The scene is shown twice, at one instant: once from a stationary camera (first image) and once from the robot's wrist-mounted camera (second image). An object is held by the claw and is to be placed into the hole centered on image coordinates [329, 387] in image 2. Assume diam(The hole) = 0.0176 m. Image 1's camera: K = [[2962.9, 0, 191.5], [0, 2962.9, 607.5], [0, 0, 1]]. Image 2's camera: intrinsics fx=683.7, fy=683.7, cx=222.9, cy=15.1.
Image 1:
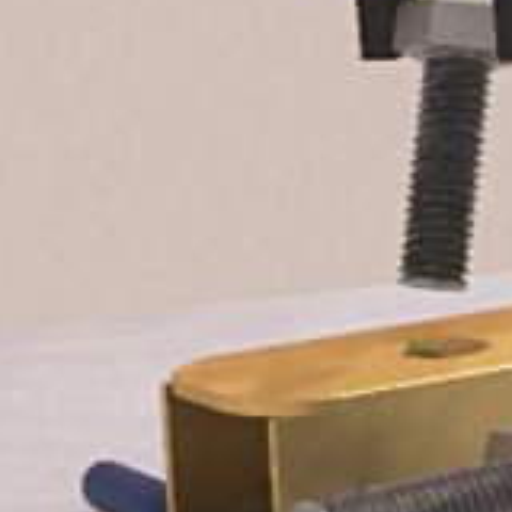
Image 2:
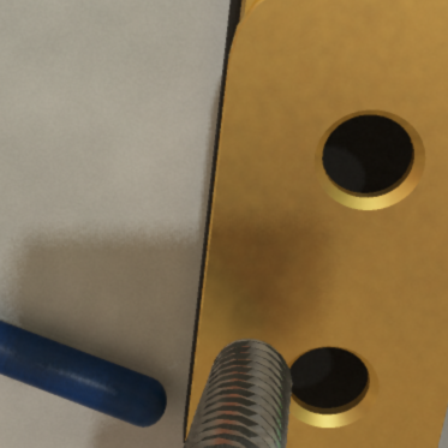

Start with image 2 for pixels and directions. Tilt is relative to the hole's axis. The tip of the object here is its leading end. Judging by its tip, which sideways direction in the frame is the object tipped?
Right
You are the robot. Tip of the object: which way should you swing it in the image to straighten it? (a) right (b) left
b
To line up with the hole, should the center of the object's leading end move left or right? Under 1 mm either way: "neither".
right
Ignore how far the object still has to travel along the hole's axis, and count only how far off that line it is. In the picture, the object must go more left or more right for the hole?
More right
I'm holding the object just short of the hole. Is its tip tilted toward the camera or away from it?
Away from the camera.
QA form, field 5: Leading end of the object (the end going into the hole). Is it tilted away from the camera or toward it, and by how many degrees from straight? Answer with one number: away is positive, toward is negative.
18°
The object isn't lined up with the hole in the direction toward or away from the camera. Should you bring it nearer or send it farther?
Farther
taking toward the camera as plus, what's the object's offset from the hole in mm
+12.6 mm
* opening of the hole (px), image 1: x=440, y=347
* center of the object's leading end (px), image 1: x=432, y=287
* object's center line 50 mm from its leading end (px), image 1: x=458, y=56
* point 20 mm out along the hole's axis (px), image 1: x=437, y=253
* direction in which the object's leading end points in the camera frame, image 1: [-0.11, 0.99, 0.02]
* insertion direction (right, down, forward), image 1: [0.06, 0.96, 0.28]
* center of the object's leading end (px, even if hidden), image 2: x=251, y=377
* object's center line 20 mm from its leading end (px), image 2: x=237, y=438
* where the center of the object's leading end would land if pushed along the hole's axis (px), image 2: x=250, y=341
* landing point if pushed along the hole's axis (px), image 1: x=433, y=330
